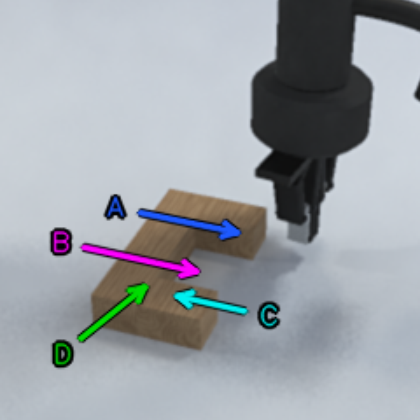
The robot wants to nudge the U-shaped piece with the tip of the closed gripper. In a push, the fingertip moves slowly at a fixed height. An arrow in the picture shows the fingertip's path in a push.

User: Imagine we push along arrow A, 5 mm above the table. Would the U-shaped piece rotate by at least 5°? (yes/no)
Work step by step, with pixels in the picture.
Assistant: The push goes from (140, 212) to (236, 232).
In the picture, it goes mostly right.
The center of mass is at (174, 261). Projected to the push's height, it's at (174, 270).
The push's line passes above the center of mass.
Pushing right, above the center of mass, turns it clockwise.
Answer: yes
